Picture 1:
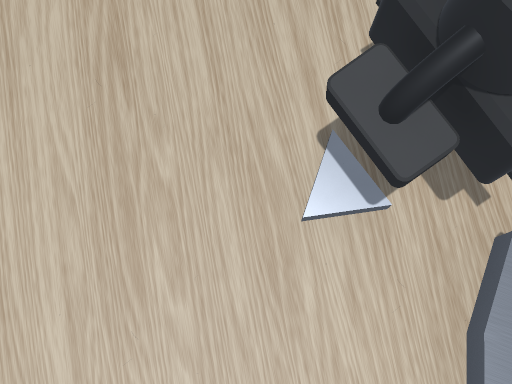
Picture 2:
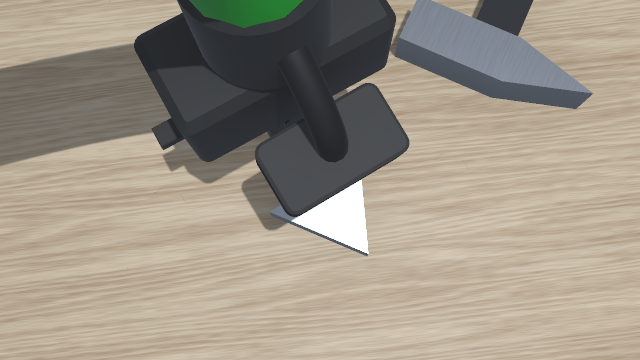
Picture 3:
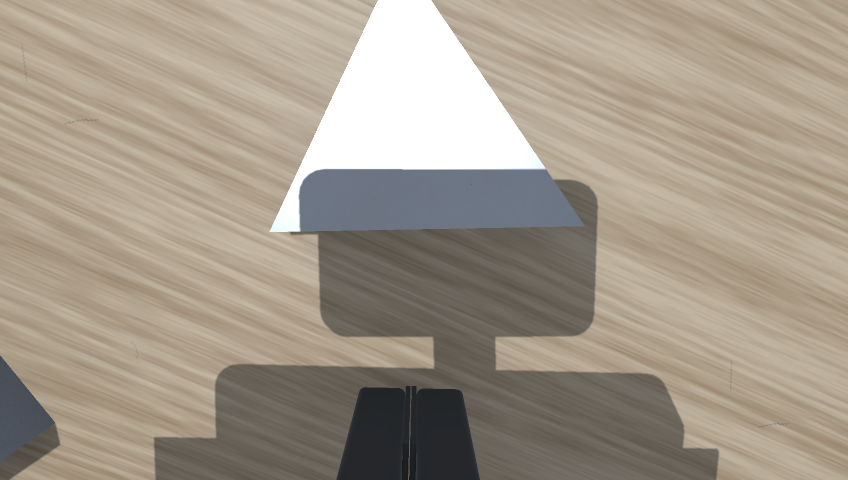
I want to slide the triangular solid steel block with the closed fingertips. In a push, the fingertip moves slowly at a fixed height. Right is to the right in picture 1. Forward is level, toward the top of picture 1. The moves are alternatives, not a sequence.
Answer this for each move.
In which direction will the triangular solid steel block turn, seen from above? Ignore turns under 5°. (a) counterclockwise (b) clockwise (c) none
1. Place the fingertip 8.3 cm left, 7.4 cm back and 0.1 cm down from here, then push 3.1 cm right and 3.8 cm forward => b
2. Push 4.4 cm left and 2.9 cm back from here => c
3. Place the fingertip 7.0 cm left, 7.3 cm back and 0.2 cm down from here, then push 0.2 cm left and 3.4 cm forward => b
